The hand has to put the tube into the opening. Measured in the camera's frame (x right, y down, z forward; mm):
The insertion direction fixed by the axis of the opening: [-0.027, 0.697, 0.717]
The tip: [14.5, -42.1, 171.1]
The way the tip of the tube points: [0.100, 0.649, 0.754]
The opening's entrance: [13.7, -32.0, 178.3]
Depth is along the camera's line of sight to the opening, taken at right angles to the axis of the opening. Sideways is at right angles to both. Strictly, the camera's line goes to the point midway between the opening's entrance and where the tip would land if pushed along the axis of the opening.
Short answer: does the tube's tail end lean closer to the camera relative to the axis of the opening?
Yes
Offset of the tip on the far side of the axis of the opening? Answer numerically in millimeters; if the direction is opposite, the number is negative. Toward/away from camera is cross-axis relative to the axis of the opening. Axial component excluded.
+2.3
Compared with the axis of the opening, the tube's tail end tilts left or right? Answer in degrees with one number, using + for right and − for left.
-7
